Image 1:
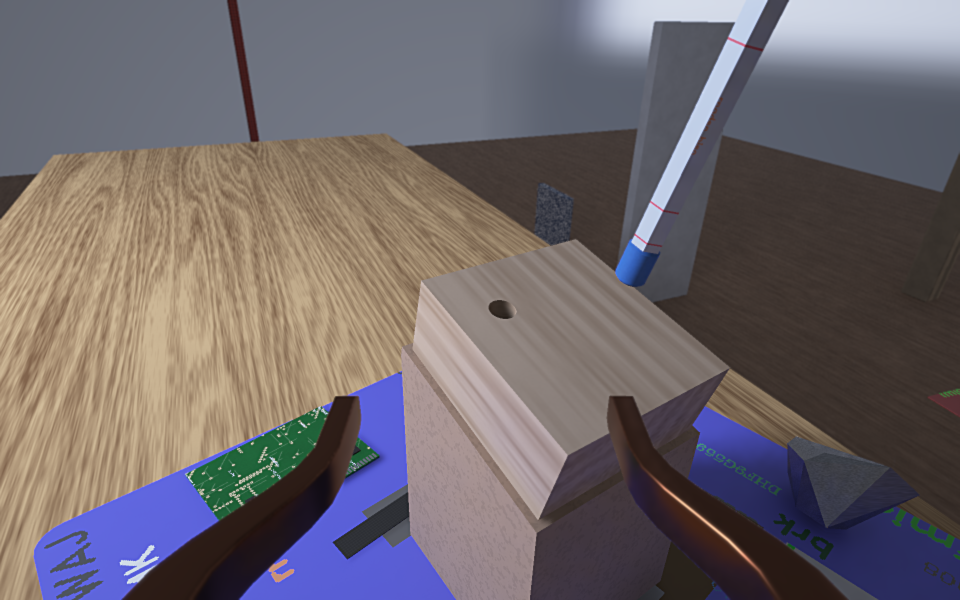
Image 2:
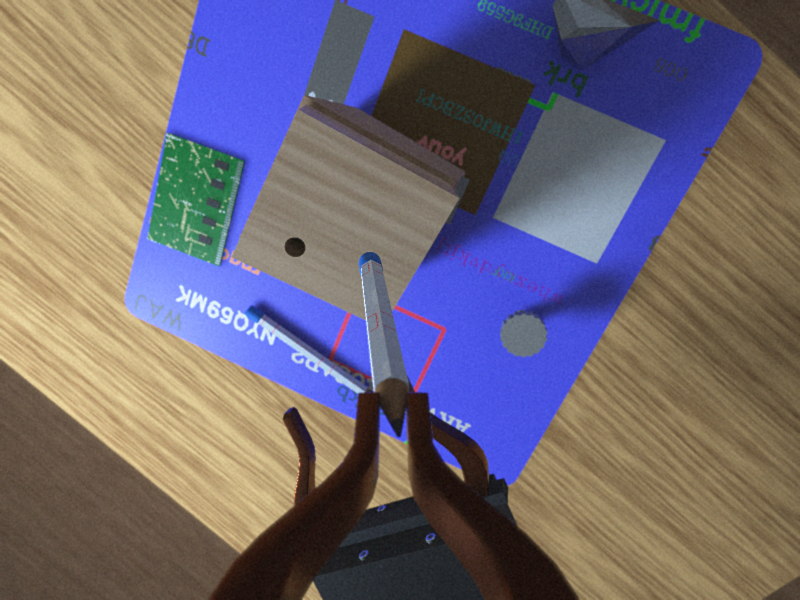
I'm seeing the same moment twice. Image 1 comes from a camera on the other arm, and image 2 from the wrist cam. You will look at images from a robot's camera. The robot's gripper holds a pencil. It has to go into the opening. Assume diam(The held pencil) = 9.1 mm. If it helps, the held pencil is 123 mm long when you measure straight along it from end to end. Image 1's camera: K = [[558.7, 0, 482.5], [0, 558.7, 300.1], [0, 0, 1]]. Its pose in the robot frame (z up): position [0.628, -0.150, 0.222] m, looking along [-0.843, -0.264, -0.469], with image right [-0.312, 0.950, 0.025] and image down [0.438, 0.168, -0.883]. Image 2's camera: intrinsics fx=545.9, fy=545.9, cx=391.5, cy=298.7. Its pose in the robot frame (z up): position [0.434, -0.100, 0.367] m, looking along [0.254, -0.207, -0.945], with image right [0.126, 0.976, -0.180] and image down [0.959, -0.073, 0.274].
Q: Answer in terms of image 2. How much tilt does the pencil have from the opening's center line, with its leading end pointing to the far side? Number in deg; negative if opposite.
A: +3
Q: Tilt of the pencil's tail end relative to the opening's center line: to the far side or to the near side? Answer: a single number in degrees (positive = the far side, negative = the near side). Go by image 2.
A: -3
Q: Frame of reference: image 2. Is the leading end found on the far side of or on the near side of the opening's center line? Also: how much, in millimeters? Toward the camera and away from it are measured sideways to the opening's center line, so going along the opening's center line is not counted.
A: 10.3 mm to the near side
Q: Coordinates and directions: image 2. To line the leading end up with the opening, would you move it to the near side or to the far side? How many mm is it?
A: 10.3 mm to the far side
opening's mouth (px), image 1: [502, 309]
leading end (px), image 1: [629, 279]
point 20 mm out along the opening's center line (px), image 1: [514, 261]
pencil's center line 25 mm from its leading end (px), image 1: [665, 205]
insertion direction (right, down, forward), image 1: [-0.17, 0.76, 0.63]
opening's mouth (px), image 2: [295, 247]
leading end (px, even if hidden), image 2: [369, 261]
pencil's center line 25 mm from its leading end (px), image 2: [373, 281]
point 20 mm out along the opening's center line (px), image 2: [289, 261]
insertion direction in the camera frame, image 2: [-0.04, -0.39, 0.92]
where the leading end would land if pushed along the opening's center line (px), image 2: [369, 241]
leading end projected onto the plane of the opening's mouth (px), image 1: [599, 348]
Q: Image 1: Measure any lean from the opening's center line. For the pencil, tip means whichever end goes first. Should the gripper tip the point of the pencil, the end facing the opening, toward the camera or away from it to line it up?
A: Away from it
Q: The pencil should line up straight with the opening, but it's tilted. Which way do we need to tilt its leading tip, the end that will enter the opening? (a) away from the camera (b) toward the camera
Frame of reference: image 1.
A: a
